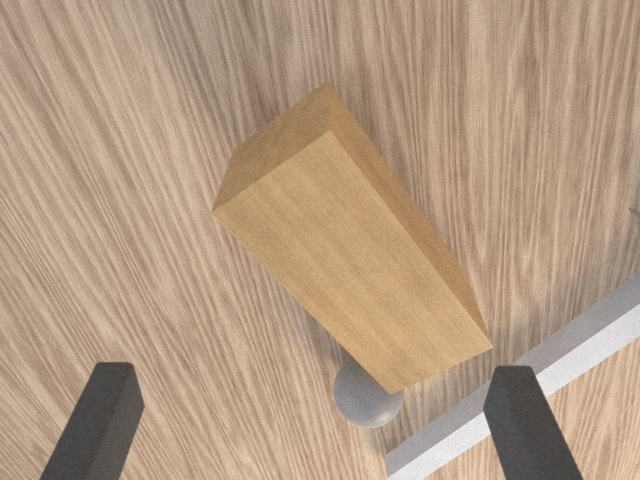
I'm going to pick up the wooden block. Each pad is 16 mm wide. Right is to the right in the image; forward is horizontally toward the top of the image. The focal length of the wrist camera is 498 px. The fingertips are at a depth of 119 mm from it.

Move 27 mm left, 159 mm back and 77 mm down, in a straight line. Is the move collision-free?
Yes.

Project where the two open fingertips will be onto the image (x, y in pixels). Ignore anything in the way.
(190, 469) and (343, 470)

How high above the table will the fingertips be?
68 mm
